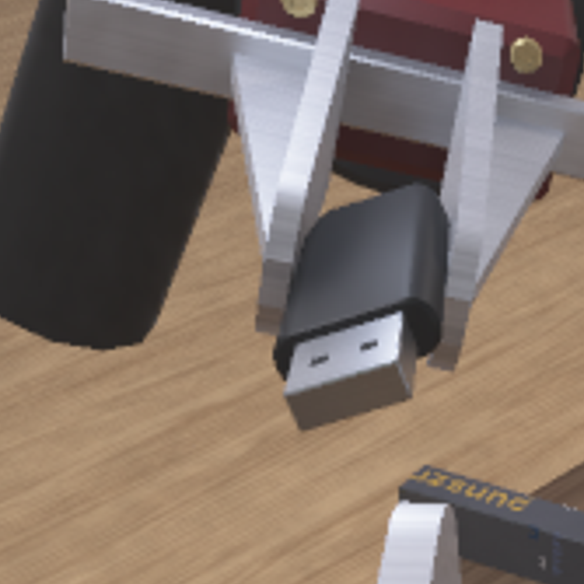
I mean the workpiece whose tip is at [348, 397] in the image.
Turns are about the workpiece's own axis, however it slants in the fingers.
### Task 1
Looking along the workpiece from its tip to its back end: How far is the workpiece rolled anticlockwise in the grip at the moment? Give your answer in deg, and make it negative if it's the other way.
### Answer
31
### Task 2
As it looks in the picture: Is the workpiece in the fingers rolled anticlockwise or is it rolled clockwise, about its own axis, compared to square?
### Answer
Anticlockwise
